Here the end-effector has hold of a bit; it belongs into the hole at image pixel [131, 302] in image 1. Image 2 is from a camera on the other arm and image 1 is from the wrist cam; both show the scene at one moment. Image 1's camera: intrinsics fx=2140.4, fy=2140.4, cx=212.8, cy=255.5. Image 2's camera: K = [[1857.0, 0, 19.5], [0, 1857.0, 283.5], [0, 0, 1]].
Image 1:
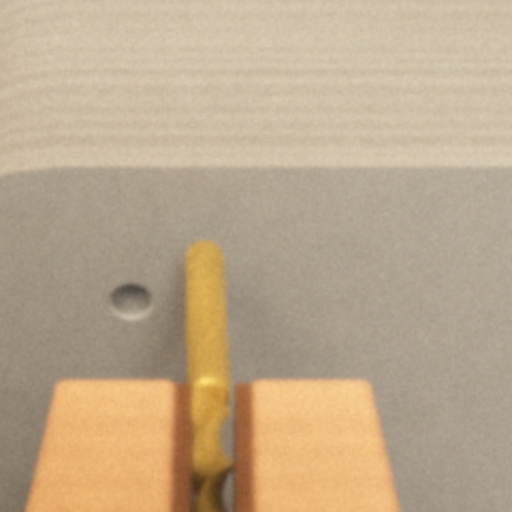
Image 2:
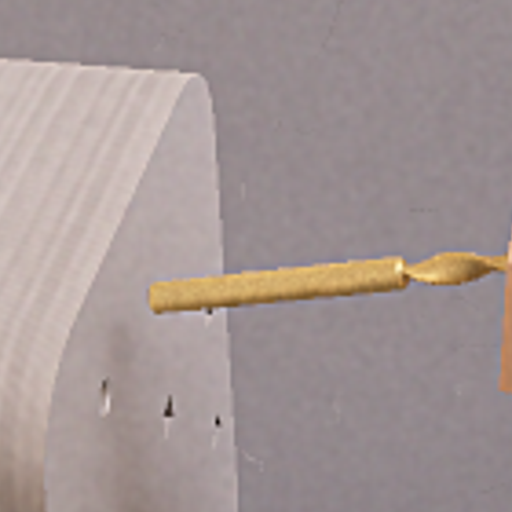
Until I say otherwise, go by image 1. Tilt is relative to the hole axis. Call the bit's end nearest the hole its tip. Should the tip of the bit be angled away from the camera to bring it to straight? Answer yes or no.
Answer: no
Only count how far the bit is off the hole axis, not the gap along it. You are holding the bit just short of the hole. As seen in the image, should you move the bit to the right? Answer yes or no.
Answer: No
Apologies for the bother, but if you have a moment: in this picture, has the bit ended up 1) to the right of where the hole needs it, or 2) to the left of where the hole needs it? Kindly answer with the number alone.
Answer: 1
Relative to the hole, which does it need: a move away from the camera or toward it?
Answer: away
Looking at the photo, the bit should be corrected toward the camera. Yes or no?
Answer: No
